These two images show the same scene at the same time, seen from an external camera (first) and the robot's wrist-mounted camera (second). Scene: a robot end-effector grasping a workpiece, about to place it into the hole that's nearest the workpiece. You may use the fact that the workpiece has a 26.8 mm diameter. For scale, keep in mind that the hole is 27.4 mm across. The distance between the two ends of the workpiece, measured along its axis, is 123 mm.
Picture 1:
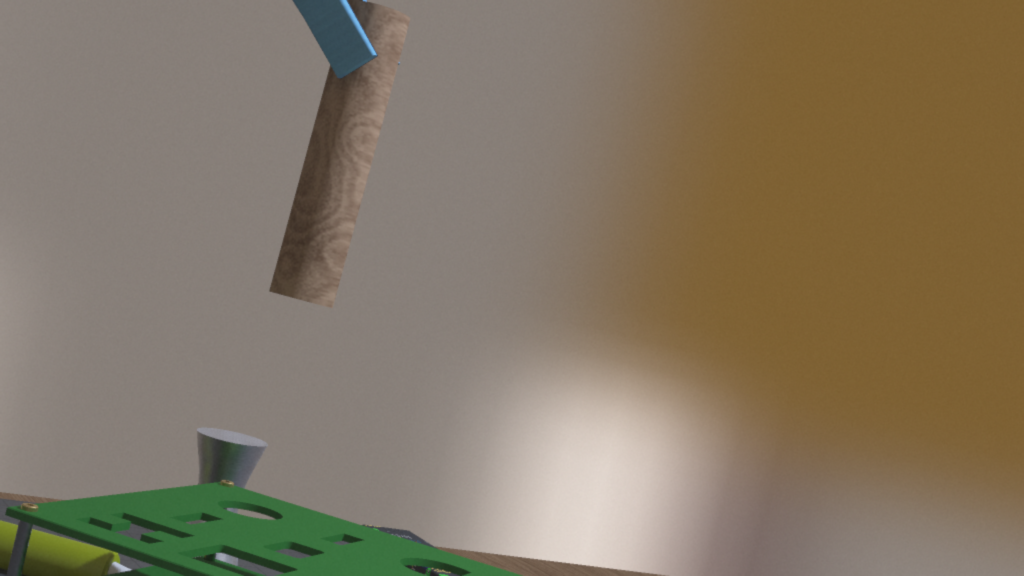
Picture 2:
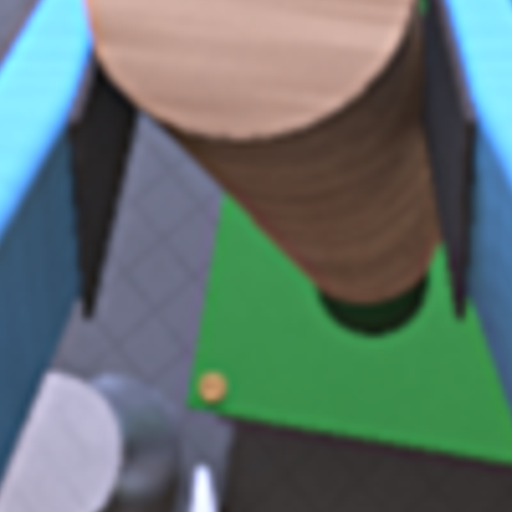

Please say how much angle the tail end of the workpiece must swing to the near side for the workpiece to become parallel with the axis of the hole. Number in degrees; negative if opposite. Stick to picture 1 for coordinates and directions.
3

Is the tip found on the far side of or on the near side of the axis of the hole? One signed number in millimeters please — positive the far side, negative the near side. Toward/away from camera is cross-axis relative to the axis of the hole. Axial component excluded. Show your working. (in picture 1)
Tip at [300, 299], hole at [250, 509]
Gap along the axis ≈ 88.9 mm
Pushed straight in, it lands at [251, 509]
Its miss has a component of 0.4 px to the far side
Scale that way ≈ 0.47 px/mm
Offset = 0.4 / 0.47 = 0.9 mm
So: 0.9

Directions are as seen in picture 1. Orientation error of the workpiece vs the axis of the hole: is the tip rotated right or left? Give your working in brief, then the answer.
Tip at [300, 299]
50 mm back along its center line: [332, 182]
If it were straight, that would be at [329, 180]
The difference has a component of 3.8 px right
At about 2.46 px/mm, that's 3.8 / 2.46 = 1.5 mm
Its tail end leans asin(1.5 / 50) = 2° that way, so its tip points left
So: left

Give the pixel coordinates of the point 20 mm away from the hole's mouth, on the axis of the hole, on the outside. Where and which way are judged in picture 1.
[261, 462]

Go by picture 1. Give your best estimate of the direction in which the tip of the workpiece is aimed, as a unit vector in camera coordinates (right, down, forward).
[-0.26, 0.97, -0.03]

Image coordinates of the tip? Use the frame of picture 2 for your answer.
[363, 220]

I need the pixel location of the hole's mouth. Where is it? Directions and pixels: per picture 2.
[371, 277]

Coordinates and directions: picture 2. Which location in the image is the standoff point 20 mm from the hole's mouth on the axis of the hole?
[371, 267]

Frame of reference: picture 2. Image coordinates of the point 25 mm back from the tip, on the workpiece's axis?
[350, 194]

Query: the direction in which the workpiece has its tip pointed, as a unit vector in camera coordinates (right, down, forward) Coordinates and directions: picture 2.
[0.12, 0.35, 0.93]

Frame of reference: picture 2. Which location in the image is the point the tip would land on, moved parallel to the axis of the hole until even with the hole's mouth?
[367, 276]

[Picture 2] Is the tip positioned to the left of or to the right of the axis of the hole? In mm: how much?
1.0 mm left
